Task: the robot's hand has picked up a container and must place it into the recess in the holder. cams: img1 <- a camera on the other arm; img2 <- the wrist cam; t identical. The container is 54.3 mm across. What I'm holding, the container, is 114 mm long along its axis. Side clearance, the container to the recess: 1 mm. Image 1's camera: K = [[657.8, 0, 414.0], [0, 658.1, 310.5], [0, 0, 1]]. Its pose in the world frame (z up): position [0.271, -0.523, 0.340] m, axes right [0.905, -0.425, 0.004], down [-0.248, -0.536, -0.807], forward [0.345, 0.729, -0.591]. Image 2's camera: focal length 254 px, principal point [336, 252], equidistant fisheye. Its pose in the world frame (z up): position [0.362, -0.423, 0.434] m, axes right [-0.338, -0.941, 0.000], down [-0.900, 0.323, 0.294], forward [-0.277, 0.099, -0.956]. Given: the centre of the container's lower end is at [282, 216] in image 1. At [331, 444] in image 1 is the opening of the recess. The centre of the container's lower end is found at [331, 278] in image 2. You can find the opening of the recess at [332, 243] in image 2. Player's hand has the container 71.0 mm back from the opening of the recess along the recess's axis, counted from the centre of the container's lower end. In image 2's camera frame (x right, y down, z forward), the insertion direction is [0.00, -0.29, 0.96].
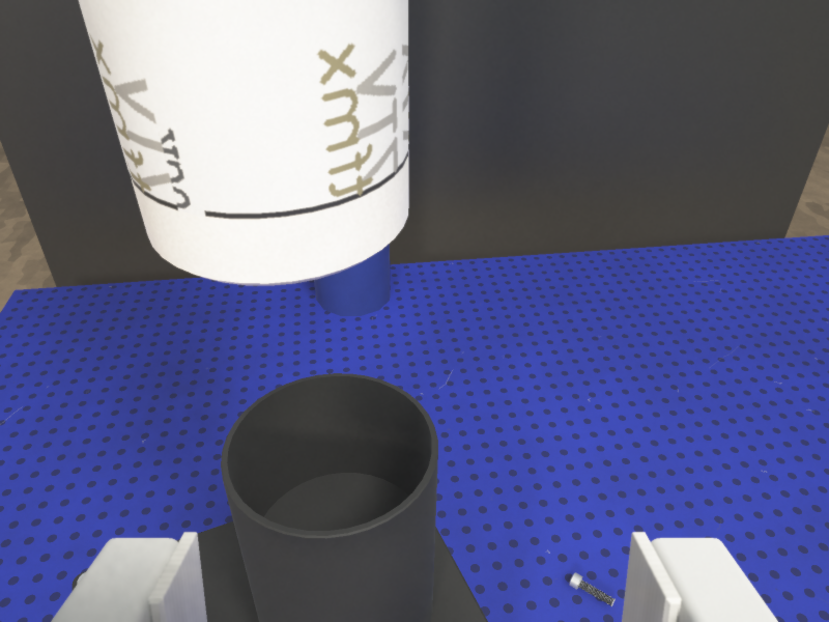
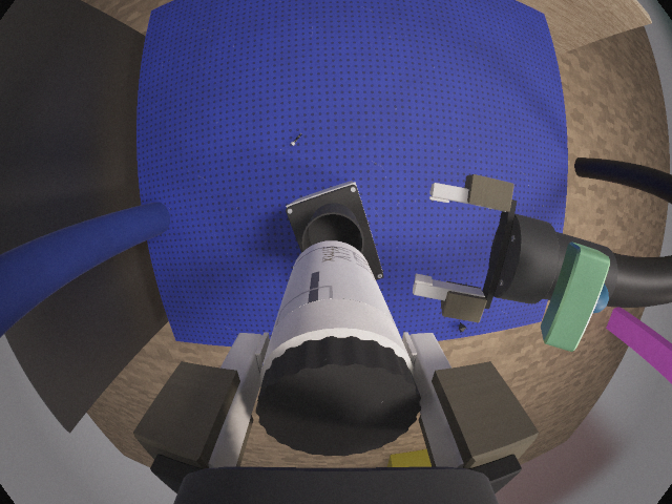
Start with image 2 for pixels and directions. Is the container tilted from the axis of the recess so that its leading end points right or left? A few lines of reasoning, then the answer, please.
Leading end at [331, 278]
50 mm back along its center line: [333, 316]
If it were straight, that would be at [329, 316]
The difference has a component of 3.8 px right
At about 1.96 px/mm, that's 3.8 / 1.96 = 1.9 mm
Its tail end leans asin(1.9 / 50) = 2° that way, so its leading end points left
Answer: left
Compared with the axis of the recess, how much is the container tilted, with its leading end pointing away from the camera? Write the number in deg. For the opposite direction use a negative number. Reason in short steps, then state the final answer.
If it were straight, the container would be seen about 23° from end-on
It's seen about 23° from end-on
Its tail end leans 23 - 23 = 0°
Answer: 0
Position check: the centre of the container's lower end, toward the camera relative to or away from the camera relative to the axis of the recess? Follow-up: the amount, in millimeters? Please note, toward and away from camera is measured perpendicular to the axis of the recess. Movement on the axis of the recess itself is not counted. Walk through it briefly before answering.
Image 2: leading end at [331, 278], recess at [332, 243]
Image 1: leading end at [282, 216], recess at [331, 444]
Let g be the gap along the axis, d the offset away from image 2's camera, and s the offset to the right in image 2
s ≈ -0.2 mm
In image 2 it looks 23.8 mm out along the axis: 0.26 g + 0.96 d = 23.8
In image 1 it looks 48.9 mm out along the axis: 0.68 g + 0.1 d - 0.73 s = 48.9
Solving: g = 70.9 mm, d = 5.6 mm
Answer: away, 5.6 mm
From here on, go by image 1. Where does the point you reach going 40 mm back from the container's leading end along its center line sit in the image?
[254, 18]
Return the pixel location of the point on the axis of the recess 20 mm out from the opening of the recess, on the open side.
[325, 391]
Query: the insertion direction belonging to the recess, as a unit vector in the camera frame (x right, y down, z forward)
[0.00, 0.81, 0.59]
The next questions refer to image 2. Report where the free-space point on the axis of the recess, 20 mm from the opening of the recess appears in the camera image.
[332, 249]
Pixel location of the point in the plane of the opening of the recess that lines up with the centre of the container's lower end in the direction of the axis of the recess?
[332, 248]
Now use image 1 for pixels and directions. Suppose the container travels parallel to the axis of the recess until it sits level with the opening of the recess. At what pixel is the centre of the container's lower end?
[311, 444]
